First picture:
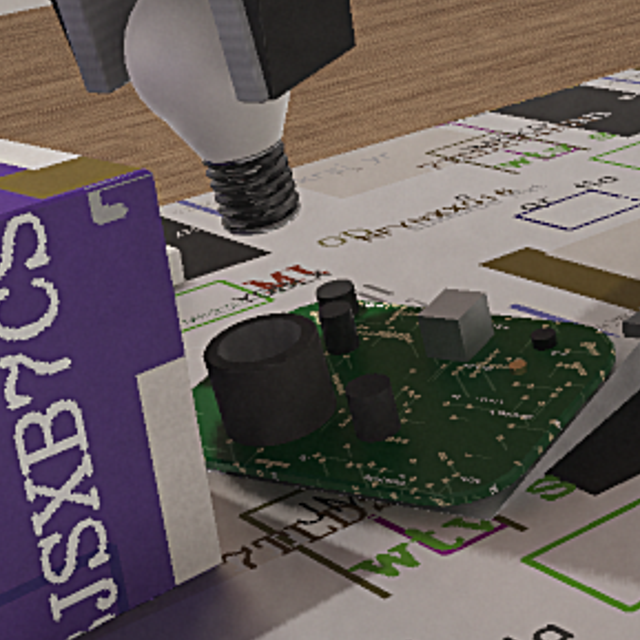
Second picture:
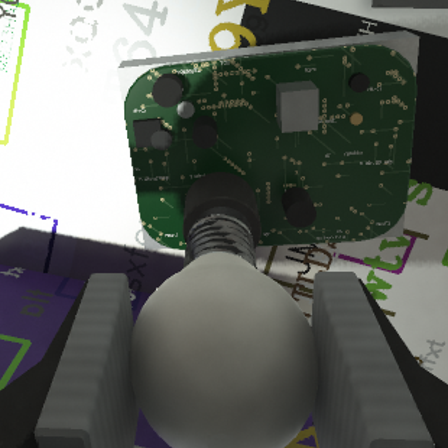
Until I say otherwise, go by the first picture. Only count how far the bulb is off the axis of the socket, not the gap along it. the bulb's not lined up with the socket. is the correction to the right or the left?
to the left

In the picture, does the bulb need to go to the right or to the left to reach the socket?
It needs to go to the left.

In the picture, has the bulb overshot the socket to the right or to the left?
It has overshot to the right.

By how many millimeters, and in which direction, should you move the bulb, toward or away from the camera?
6.9 mm toward the camera
